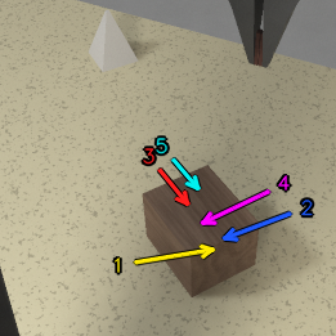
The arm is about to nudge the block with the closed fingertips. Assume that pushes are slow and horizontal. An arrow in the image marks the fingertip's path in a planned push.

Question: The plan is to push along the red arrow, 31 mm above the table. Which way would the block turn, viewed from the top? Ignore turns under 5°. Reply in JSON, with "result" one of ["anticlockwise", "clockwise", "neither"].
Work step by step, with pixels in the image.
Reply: The push goes from (160, 170) to (187, 203).
In the image, it goes mostly down.
The center of mass is at (199, 229). Projected to the push's height, it's at (199, 218).
The push's line passes through the center of mass.
Pushing down, through the center of mass, slides it with almost no turn.
Answer: {"result": "neither"}
